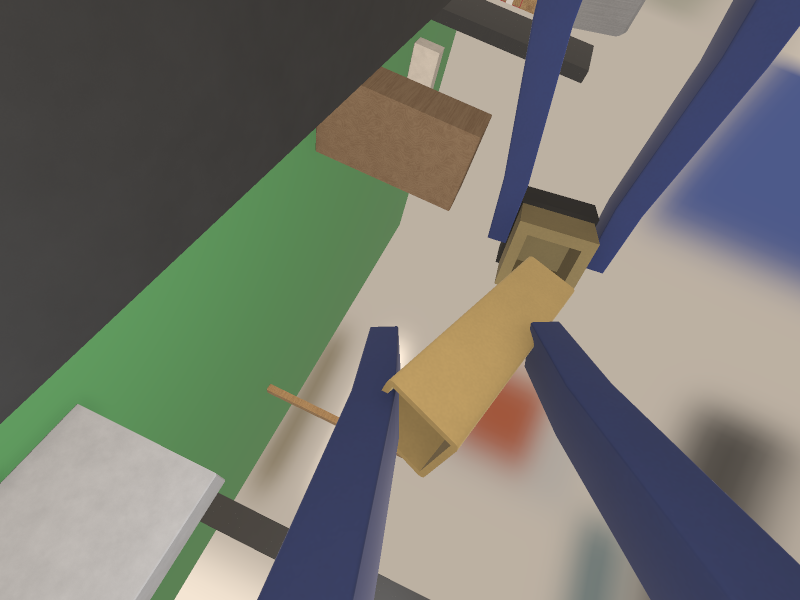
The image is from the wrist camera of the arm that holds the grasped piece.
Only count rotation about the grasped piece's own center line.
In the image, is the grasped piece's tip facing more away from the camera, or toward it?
away

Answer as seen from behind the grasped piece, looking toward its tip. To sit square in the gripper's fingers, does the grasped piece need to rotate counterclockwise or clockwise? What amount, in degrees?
counterclockwise, 29 degrees
